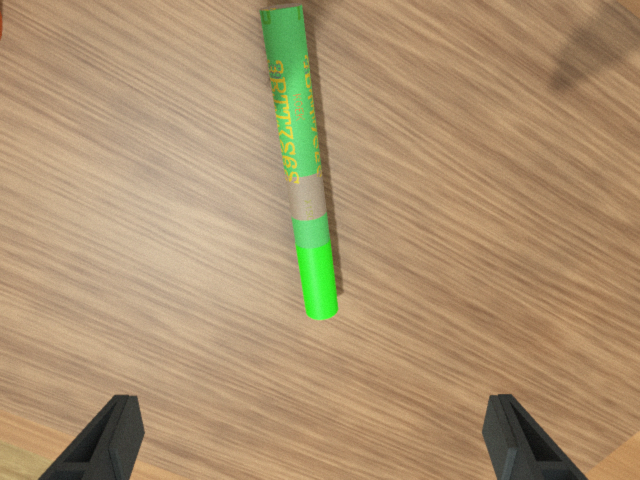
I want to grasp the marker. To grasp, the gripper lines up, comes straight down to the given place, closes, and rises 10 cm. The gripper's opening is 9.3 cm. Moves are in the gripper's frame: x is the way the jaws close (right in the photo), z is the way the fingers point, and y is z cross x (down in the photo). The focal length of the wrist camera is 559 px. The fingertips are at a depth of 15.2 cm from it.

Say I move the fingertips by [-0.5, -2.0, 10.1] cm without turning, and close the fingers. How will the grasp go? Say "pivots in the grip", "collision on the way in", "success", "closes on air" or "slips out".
closes on air

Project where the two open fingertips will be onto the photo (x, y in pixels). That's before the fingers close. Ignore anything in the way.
[189, 189] and [416, 190]

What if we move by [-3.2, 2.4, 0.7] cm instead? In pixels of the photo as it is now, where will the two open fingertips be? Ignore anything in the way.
[51, 452] and [360, 452]

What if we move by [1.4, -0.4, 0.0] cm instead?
[193, 403] and [540, 402]

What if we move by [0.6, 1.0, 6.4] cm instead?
[205, 304] and [450, 304]

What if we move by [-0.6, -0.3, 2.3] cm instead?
[140, 348] and [446, 348]
